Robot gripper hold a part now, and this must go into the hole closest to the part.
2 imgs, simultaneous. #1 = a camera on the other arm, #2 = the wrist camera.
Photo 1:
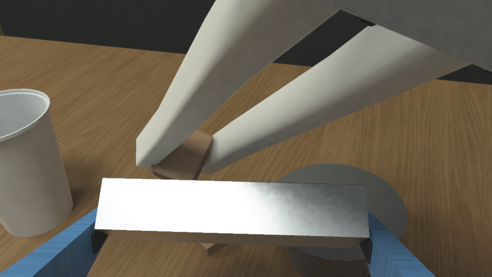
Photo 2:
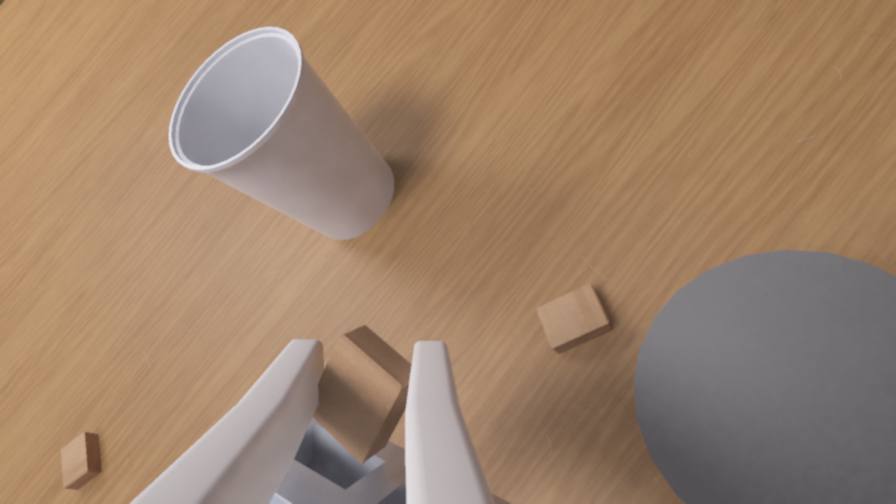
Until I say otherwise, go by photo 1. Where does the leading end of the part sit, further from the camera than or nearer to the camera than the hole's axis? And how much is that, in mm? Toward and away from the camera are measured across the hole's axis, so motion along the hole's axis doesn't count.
further, 2.6 mm

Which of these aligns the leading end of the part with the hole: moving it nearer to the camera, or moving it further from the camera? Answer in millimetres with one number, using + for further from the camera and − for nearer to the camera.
-2.6

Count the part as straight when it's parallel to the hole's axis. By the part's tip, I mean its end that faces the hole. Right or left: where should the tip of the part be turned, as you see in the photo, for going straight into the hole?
right

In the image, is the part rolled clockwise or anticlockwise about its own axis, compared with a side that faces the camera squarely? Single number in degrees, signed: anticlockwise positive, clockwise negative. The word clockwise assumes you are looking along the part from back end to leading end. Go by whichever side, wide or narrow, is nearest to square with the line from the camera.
-15

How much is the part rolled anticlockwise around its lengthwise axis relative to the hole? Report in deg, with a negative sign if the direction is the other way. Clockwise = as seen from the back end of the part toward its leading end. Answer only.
2

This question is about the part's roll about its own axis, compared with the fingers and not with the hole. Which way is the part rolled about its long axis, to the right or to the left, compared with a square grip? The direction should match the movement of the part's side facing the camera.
left
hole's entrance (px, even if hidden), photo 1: [164, 190]
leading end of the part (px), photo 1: [170, 180]
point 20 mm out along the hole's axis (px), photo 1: [170, 136]
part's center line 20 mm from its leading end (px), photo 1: [195, 132]
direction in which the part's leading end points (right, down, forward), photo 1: [-0.39, 0.86, -0.33]
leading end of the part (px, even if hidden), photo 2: [345, 430]
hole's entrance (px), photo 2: [328, 453]
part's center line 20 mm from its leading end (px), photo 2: [381, 355]
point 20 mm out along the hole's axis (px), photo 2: [334, 360]
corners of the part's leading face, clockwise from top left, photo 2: [308, 413], [330, 400], [380, 448], [360, 463]
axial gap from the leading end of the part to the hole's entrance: 4.3 mm
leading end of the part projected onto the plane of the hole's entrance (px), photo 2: [343, 449]
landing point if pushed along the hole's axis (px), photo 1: [169, 192]
